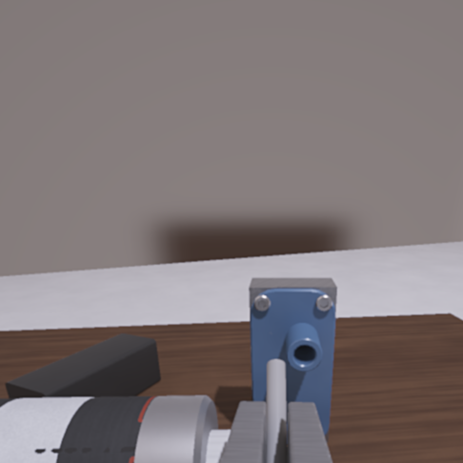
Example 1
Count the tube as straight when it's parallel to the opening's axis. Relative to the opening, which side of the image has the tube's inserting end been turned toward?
Right
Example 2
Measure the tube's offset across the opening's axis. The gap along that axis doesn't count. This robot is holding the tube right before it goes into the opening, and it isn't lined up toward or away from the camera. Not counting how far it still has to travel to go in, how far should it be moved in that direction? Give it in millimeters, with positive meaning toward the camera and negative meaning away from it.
-2.8 mm
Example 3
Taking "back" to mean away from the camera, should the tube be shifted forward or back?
back
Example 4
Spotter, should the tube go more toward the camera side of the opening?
No
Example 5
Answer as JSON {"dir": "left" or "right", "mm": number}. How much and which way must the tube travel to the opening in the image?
{"dir": "right", "mm": 10.8}
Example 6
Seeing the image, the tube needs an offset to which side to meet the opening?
The right
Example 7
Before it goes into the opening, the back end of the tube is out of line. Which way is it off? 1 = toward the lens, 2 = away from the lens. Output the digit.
2
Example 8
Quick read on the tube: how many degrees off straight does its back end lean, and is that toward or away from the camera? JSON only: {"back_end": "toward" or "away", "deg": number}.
{"back_end": "away", "deg": 31}
